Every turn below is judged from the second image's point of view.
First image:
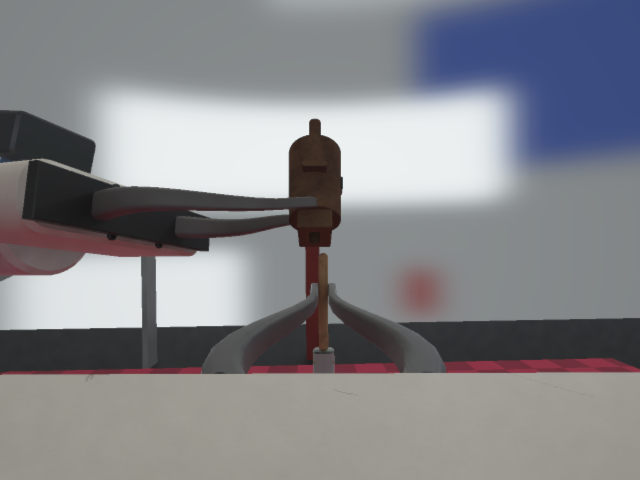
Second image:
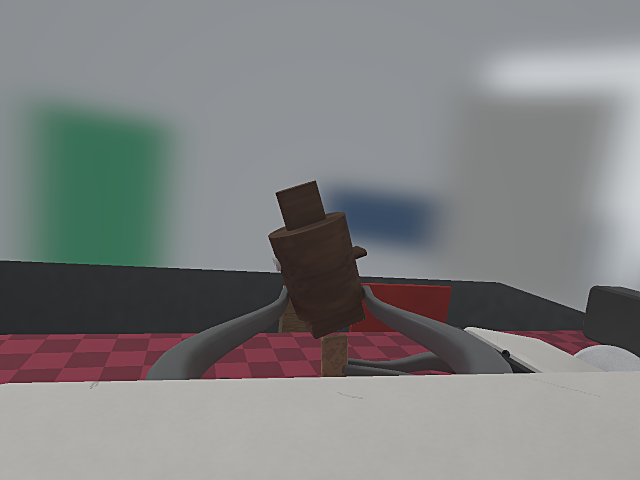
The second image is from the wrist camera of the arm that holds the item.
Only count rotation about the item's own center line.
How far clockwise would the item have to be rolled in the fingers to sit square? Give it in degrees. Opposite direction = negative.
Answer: 18
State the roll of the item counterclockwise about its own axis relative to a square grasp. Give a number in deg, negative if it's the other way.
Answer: 18
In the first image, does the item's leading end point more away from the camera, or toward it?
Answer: toward
